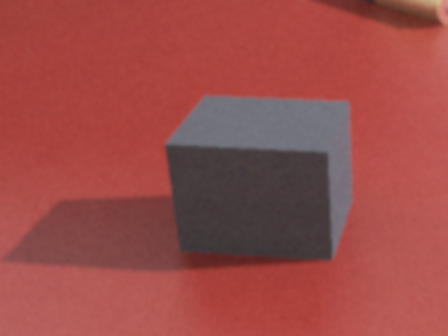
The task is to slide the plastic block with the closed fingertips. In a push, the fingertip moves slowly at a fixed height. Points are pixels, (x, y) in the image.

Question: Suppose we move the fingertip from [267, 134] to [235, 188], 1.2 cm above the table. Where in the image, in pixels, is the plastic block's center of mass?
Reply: [266, 174]

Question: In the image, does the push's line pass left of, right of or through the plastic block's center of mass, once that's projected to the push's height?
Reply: Left of it

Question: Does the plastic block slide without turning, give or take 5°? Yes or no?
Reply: No
